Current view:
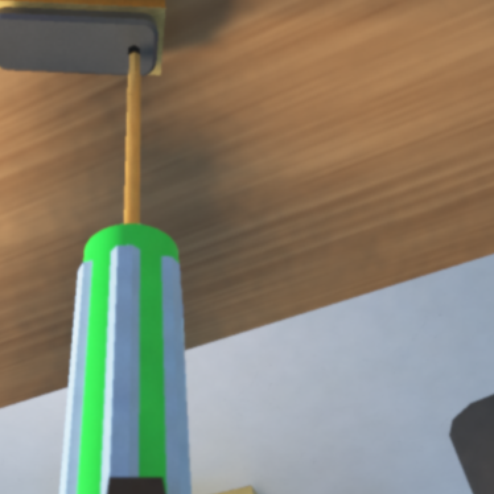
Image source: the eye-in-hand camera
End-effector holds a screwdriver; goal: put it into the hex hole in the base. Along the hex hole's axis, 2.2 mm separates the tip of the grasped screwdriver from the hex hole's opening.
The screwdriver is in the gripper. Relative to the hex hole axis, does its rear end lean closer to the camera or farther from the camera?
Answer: Farther

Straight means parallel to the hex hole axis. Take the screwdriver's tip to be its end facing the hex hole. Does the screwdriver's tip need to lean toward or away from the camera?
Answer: It needs to lean away from the camera.

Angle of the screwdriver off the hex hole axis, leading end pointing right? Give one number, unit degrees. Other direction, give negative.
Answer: 1

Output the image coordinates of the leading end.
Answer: x=134, y=57

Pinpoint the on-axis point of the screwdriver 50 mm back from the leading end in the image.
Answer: x=132, y=169

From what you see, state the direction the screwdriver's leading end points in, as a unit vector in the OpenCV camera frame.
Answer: [0.00, -0.76, 0.65]

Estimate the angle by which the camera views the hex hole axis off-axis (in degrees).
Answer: 25°

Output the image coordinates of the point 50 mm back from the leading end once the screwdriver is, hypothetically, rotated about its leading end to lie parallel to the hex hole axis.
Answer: x=134, y=147

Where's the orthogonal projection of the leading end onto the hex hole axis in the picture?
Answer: x=133, y=54

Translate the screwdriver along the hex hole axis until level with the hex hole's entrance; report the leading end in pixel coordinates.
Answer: x=134, y=53
